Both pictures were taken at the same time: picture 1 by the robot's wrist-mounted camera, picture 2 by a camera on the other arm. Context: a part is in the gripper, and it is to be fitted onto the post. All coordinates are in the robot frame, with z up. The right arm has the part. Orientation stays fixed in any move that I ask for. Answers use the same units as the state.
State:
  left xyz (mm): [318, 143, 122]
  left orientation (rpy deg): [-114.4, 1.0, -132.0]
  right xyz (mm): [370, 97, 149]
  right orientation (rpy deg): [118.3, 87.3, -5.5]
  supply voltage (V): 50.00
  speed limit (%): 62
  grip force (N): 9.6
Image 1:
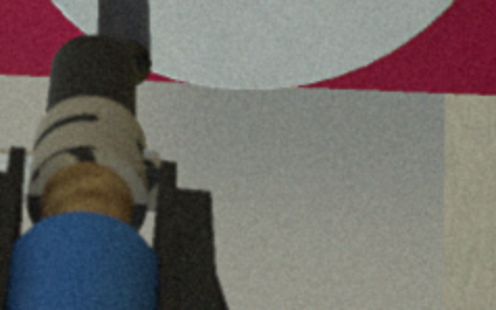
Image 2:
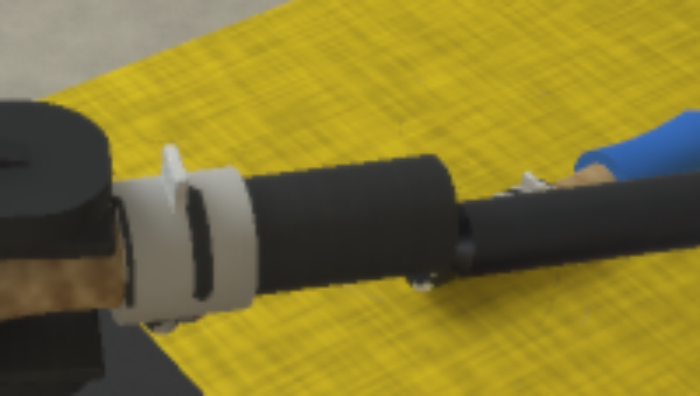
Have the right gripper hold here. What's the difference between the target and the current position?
[0, 0, 0]
